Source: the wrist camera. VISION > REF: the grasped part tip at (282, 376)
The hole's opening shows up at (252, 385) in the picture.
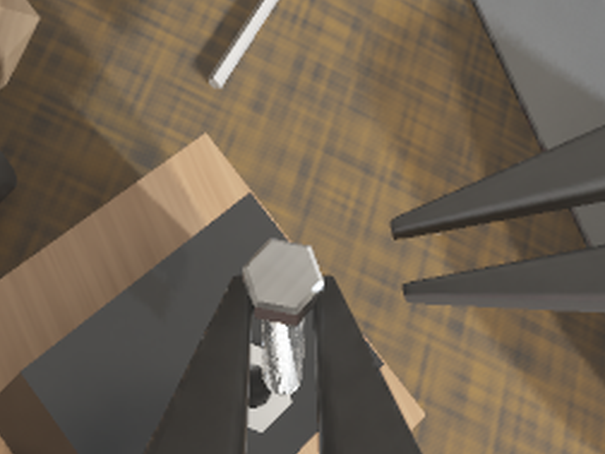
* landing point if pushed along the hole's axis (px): (261, 388)
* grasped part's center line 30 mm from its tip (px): (283, 299)
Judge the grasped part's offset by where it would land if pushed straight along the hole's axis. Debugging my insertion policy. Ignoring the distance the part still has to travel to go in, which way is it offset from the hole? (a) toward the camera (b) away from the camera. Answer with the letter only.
b
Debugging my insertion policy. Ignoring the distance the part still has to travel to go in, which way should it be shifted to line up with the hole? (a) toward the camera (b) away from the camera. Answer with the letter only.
a
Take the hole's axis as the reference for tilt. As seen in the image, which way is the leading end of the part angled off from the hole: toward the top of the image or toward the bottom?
bottom
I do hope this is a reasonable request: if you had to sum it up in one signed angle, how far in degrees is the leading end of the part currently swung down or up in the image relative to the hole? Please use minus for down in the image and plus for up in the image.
-16°
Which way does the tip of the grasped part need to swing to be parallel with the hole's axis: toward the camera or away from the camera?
toward
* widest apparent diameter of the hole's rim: 45 px
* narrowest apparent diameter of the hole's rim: 39 px
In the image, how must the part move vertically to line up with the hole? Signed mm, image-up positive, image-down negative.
+1.1 mm
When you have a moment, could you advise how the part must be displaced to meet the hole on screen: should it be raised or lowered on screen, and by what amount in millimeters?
Raised, 1.1 mm
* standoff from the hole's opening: 8.4 mm
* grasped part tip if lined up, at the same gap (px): (273, 373)
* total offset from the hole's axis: 1.6 mm
